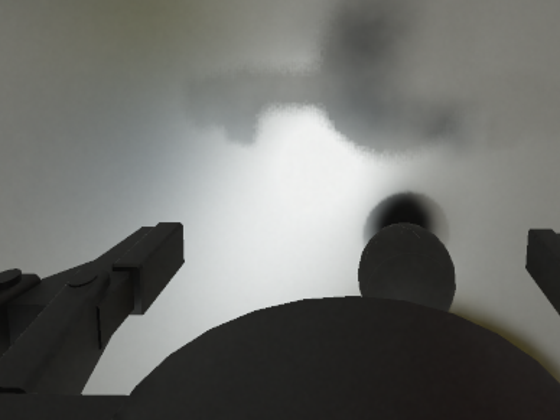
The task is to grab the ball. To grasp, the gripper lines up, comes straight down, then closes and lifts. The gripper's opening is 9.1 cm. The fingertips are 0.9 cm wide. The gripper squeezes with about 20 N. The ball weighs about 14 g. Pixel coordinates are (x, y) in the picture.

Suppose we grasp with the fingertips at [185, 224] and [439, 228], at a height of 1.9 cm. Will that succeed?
No
